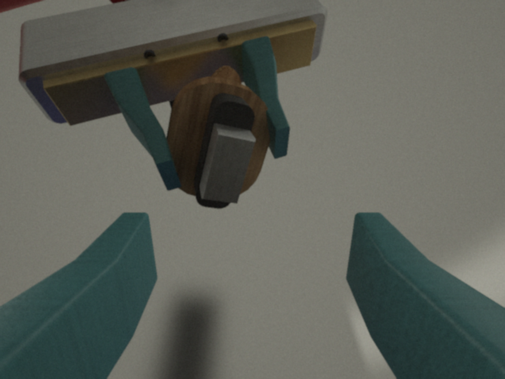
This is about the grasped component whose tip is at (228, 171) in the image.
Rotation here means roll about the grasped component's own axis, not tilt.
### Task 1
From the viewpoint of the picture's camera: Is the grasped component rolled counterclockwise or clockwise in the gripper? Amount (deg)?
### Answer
Clockwise, 26°
